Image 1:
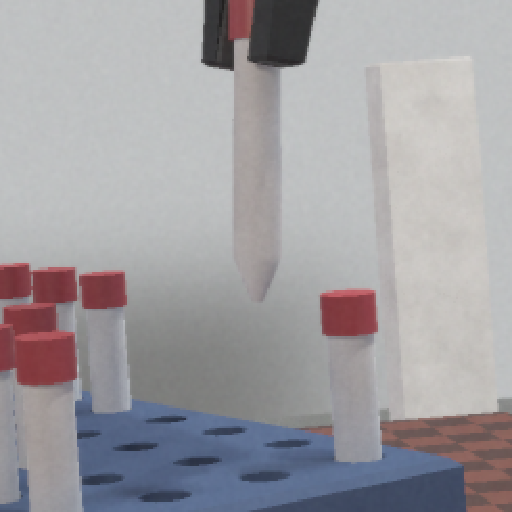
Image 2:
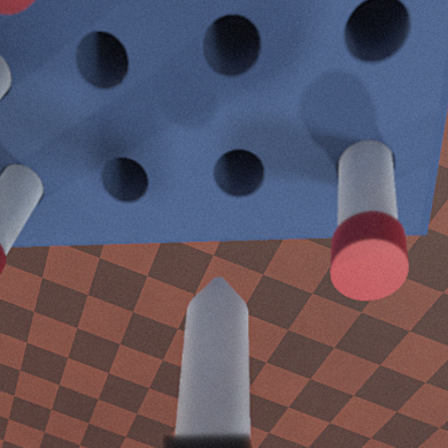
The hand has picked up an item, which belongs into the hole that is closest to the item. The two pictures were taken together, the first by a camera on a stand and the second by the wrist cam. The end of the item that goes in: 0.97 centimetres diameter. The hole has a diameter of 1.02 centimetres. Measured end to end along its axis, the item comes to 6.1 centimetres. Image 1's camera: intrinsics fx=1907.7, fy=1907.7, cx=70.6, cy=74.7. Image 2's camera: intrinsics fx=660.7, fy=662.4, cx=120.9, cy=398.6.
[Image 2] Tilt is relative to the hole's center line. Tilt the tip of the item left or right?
Right
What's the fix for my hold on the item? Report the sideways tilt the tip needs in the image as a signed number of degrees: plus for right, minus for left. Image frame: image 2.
6°
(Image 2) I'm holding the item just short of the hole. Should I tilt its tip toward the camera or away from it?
Toward the camera.
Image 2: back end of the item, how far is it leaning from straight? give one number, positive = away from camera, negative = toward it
-3°
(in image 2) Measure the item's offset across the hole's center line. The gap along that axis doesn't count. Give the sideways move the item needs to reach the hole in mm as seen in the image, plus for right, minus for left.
-0.6 mm
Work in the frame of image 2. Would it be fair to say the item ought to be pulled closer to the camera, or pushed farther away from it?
pulled
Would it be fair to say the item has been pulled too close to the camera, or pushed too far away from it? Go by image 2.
pushed
